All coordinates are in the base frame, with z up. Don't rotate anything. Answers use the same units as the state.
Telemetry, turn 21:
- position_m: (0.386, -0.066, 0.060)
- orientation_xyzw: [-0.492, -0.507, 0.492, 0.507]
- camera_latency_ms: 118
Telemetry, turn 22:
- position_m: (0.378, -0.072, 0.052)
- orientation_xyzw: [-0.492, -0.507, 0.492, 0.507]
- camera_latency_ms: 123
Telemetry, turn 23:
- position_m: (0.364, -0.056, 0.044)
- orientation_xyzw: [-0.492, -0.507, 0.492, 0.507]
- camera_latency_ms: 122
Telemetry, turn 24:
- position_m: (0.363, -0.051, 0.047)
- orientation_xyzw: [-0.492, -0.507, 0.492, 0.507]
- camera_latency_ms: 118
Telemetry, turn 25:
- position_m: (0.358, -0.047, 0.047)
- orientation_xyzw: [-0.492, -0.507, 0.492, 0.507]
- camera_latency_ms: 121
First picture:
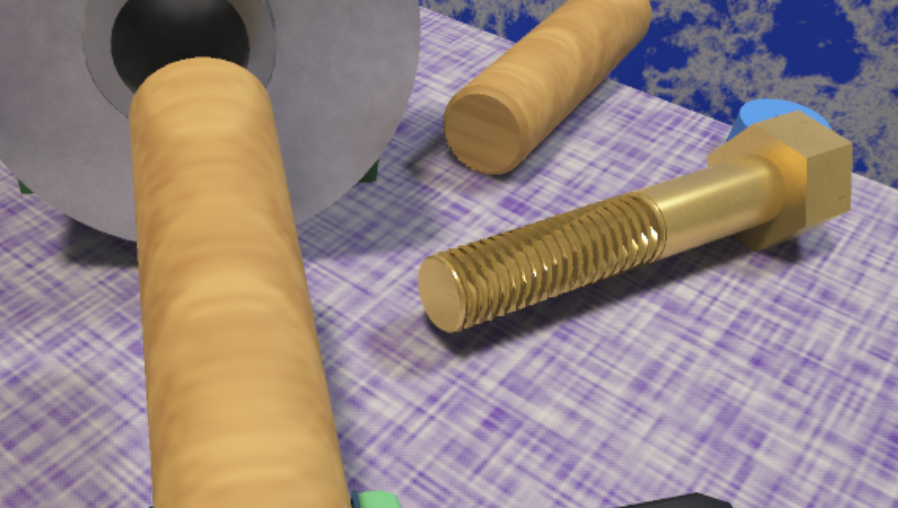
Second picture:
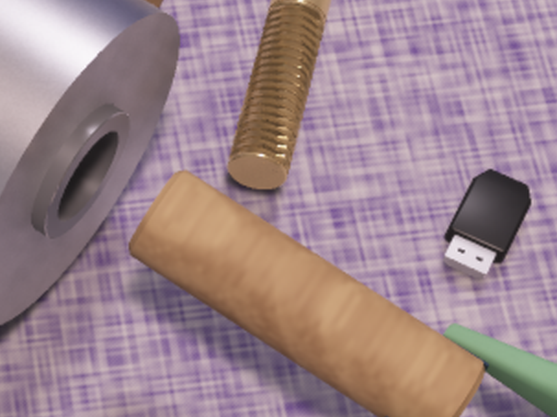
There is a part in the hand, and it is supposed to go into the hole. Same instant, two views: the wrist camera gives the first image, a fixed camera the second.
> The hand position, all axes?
(0.358, -0.047, 0.047)

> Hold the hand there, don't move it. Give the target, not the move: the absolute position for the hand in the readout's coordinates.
(0.358, -0.047, 0.047)
